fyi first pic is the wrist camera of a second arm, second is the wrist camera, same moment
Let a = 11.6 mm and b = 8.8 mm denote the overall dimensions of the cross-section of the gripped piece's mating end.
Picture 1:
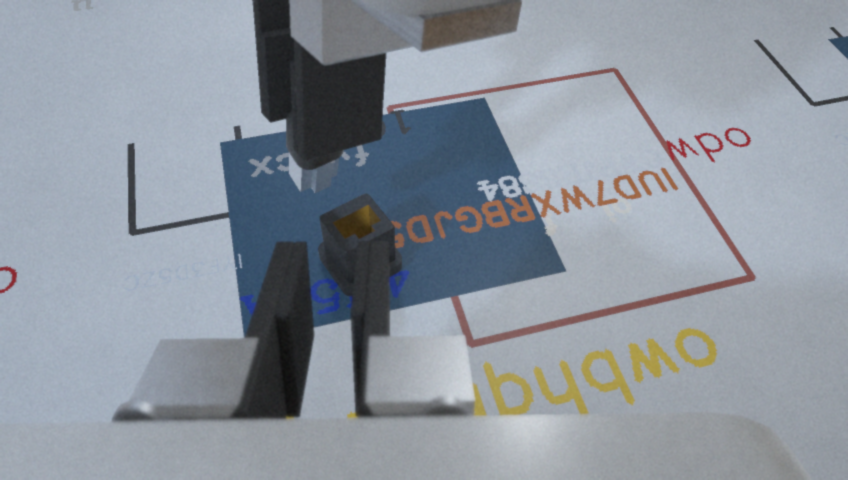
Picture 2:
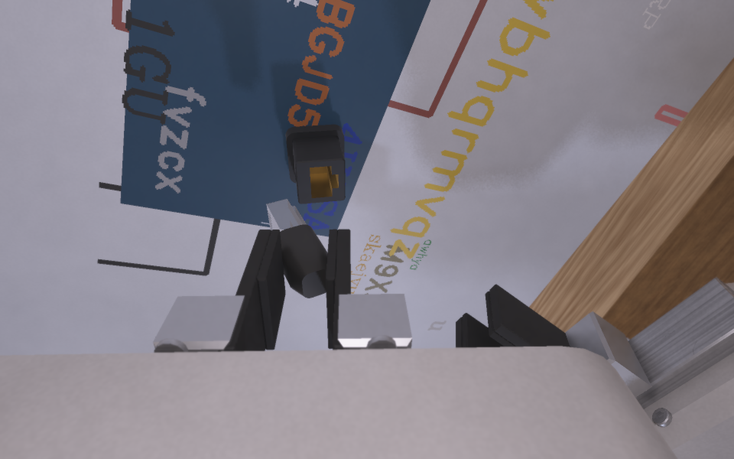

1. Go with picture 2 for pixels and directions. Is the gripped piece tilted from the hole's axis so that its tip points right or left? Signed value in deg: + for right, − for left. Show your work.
Tip at (278, 216)
30 mm back along its center line: (312, 277)
If it were straight, that would be at (282, 284)
The difference has a component of 30.9 px right
At about 3.8 px/mm, that's 30.9 / 3.8 = 8.1 mm
Its back end leans asin(8.1 / 30) = 16° that way, so its tip points left
=> -16

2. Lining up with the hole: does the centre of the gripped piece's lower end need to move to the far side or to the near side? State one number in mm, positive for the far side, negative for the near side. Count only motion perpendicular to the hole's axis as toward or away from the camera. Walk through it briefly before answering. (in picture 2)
Picture 2: tip at (278, 216), hole at (321, 182)
Picture 1: tip at (313, 174), hole at (356, 221)
Let g be the gap along the axis, d the offset away from picture 2's camera, and s the offset to the right in picture 2
s ≈ -14.8 mm
In picture 2 it looks 7.9 mm out along the axis: 0.56 g + 0.83 d + 0.07 s = 7.9
In picture 1 it looks 14.3 mm out along the axis: 0.61 g - 0.37 d - 0.7 s = 14.3
Solving: g = 9.2 mm, d = 4.5 mm
=> -4.5

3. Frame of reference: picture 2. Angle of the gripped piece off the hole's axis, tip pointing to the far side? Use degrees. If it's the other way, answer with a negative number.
0
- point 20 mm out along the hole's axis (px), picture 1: (352, 175)
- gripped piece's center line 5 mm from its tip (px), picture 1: (313, 166)
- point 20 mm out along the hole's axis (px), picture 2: (328, 219)
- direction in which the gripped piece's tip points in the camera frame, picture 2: [-0.44, -0.57, 0.69]
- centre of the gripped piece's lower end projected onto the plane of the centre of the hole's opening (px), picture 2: (277, 198)
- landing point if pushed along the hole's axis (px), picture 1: (316, 195)
